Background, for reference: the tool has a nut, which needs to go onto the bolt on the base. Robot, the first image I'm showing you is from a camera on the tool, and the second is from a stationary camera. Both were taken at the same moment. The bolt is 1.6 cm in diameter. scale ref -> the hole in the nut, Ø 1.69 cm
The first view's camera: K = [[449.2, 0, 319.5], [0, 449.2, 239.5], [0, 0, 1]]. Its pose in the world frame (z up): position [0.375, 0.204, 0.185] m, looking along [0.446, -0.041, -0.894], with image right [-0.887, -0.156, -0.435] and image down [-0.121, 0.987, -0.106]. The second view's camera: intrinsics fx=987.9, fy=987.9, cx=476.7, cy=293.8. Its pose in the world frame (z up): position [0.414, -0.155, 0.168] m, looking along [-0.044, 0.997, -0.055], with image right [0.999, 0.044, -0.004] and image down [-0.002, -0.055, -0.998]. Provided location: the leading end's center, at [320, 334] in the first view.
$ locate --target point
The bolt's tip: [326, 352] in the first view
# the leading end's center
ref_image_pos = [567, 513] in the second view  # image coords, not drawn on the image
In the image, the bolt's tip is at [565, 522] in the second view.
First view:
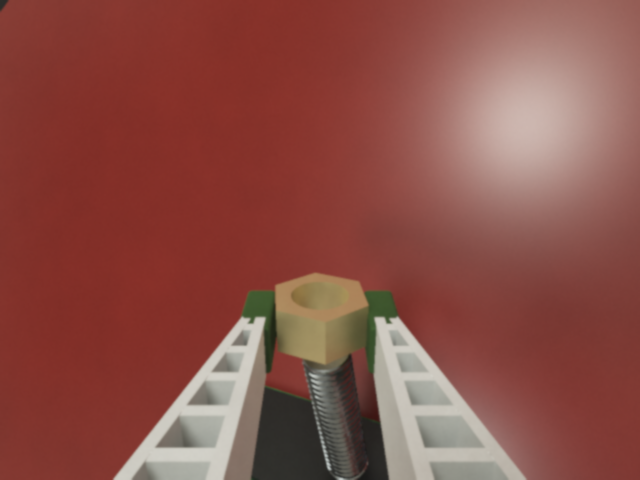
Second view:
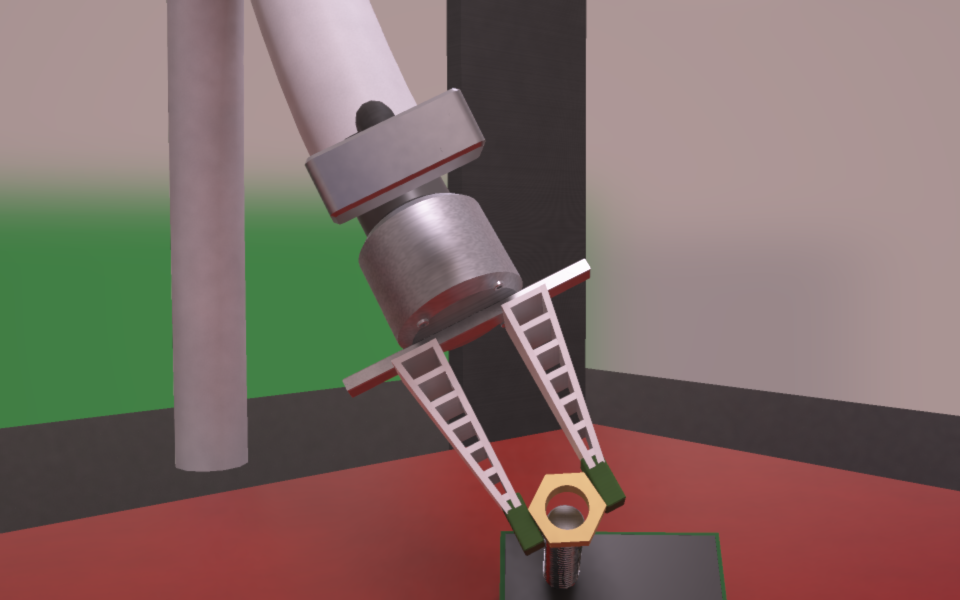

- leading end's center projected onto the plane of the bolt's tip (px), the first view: [323, 353]
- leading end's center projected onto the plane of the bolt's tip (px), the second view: [566, 521]
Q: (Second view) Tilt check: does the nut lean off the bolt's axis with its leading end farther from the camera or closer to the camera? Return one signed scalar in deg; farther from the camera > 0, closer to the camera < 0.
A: 13
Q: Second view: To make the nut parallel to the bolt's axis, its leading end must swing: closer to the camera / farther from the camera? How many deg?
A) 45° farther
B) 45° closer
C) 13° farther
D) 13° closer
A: D
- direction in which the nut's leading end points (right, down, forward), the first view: [0.00, 0.93, 0.37]
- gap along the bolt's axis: 7.9 mm
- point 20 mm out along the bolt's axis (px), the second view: [567, 502]
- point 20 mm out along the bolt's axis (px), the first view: [316, 302]
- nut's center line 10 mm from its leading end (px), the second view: [567, 508]
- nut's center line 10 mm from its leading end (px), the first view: [320, 305]
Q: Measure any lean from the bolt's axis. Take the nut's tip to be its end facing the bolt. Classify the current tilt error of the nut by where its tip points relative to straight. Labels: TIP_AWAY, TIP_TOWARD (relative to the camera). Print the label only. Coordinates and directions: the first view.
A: TIP_TOWARD
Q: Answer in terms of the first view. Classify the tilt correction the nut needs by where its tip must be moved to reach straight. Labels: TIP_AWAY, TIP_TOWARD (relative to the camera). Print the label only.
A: TIP_AWAY
